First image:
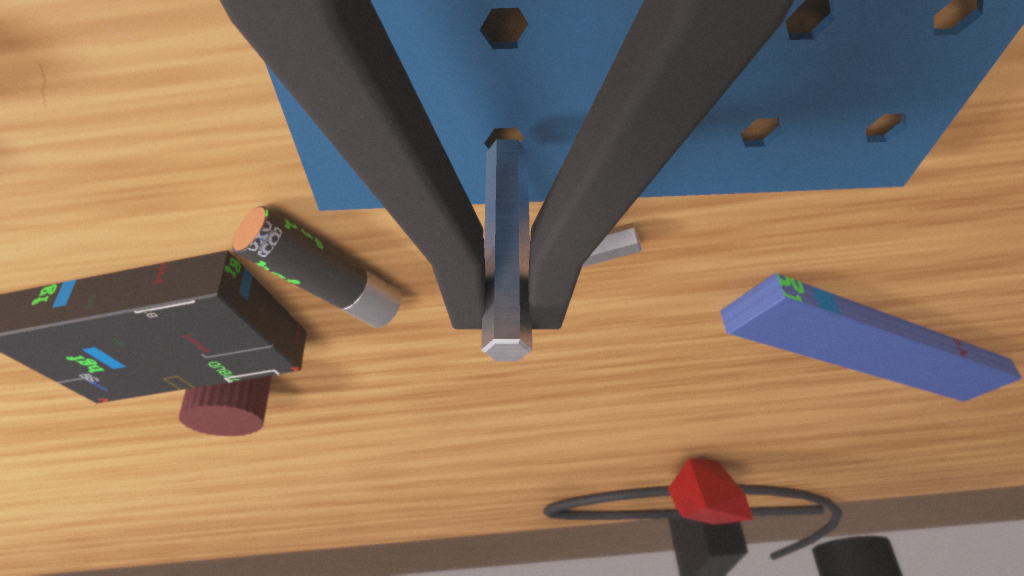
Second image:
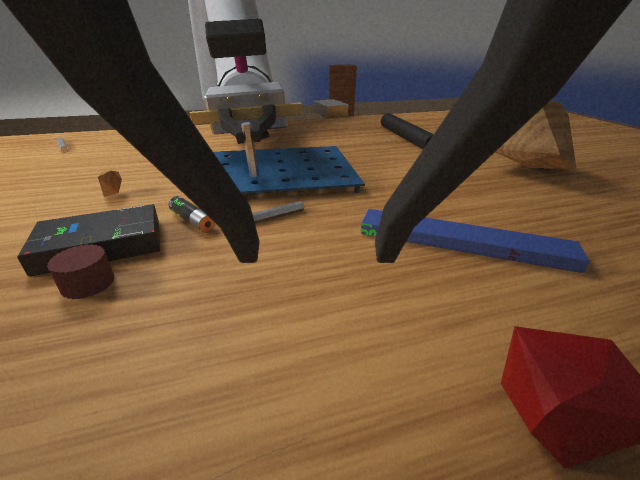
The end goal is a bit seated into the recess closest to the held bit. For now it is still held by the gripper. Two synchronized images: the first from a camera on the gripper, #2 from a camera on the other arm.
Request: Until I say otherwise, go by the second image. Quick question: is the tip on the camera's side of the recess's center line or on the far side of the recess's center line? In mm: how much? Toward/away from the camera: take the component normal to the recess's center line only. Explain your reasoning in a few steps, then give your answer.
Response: The second image: tip at (254, 176), recess at (255, 182)
The first image: tip at (507, 150), recess at (505, 142)
Let g be the gap along the axis, d the offset away from the second image's camera, and s the offset to the right in the second image
s ≈ 0.1 mm
In the second image it looks 5.7 mm out along the axis: 0.93 g + 0.37 d = 5.7
In the first image it looks 1.8 mm out along the axis: 0.67 g - 0.74 d + 0.03 s = 1.8
Solving: g = 5.2 mm, d = 2.3 mm
Answer: 2.3 mm to the far side
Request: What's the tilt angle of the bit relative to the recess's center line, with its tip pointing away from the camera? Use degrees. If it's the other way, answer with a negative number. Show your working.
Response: If it were straight, the bit would be seen about 69° from end-on
It's seen about 68° from end-on
Its back end leans 69 - 68 = 1° towards the camera, so its tip points away from the camera
Answer: 1
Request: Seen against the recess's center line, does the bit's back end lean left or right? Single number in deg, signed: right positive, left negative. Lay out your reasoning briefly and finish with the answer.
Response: Tip at (254, 176)
30 mm back along its center line: (249, 145)
If it were straight, that would be at (251, 144)
The difference has a component of 2.0 px left
At about 1.13 px/mm, that's 2.0 / 1.13 = 1.8 mm
Its back end leans asin(1.8 / 30) = 3° that way, so its tip points right
Answer: -3
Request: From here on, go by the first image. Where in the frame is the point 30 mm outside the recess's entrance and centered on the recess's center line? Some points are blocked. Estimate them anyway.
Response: (514, 247)
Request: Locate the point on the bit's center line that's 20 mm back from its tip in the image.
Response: (507, 222)
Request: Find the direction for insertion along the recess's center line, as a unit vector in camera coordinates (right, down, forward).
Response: [-0.06, -0.82, 0.57]
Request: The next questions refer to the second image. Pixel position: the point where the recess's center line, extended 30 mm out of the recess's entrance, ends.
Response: (252, 151)
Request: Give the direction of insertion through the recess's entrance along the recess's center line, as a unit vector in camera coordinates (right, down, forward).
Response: [-0.01, 0.85, 0.53]
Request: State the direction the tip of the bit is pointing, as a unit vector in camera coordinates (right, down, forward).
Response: [0.04, 0.83, 0.55]
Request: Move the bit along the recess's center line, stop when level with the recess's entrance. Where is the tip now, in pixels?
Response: (255, 181)
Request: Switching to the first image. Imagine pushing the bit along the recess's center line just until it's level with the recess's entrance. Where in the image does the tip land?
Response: (505, 134)
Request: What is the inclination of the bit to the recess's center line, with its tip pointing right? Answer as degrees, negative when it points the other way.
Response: 3
